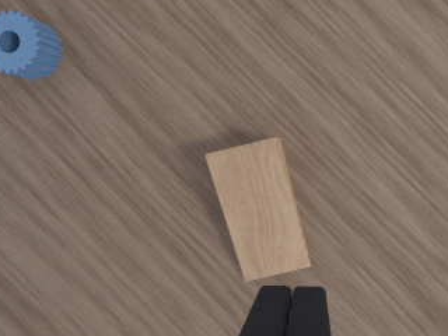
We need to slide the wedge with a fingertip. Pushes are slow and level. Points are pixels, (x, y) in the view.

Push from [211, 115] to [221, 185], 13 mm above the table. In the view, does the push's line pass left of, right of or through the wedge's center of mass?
Left of it

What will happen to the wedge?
It slides, and turns counterclockwise by about 20° (seen from above).
